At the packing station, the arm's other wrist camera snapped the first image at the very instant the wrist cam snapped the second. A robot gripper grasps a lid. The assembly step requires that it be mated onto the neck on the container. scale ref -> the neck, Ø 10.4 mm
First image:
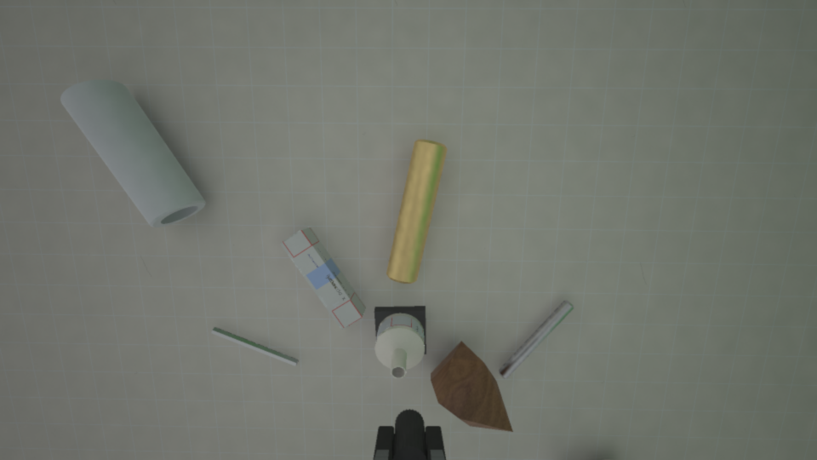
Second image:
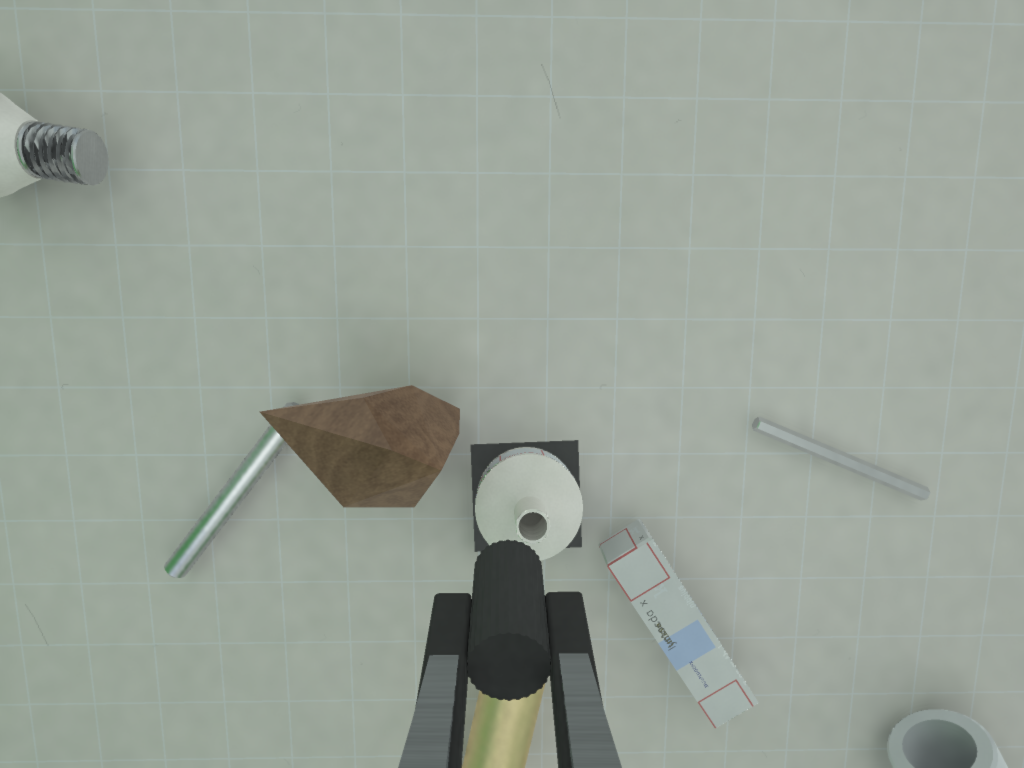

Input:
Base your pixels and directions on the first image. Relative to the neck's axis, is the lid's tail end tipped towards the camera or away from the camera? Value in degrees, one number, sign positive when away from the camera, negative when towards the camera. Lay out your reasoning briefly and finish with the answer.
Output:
If it were straight, the lid would be seen about 48° from end-on
It's seen about 31° from end-on
Its tail end leans 48 - 31 = 17° towards the camera, so its leading end points away from the camera
Answer: -17
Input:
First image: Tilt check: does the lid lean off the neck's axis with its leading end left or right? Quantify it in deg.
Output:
0°
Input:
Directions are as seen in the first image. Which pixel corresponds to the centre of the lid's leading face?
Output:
(409, 423)
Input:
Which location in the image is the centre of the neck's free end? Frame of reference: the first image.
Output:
(398, 372)
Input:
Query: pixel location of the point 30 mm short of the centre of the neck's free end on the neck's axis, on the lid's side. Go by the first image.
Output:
(395, 410)
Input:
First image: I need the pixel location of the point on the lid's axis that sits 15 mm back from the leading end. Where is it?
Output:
(409, 441)
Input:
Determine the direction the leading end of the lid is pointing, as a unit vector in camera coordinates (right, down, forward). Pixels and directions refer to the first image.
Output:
[0.00, 0.00, 1.00]
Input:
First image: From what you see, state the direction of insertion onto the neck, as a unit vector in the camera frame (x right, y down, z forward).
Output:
[0.01, -0.30, 0.95]
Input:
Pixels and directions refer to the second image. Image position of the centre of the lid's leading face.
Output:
(508, 569)
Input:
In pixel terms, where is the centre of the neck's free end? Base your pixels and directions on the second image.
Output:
(532, 526)
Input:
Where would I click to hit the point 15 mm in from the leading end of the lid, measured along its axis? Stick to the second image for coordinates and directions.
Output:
(508, 612)
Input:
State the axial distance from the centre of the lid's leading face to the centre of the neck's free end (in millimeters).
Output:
38.7
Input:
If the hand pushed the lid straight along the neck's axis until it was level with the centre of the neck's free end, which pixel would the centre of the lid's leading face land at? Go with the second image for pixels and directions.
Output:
(506, 526)
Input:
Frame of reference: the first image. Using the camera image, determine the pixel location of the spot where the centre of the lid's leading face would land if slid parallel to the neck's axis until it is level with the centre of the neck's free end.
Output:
(410, 372)
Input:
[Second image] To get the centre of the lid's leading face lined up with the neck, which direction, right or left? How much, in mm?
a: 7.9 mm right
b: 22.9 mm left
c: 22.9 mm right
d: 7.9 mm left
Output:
a
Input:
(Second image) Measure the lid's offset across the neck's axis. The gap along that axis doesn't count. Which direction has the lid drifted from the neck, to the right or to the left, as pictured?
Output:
It has drifted to the left.
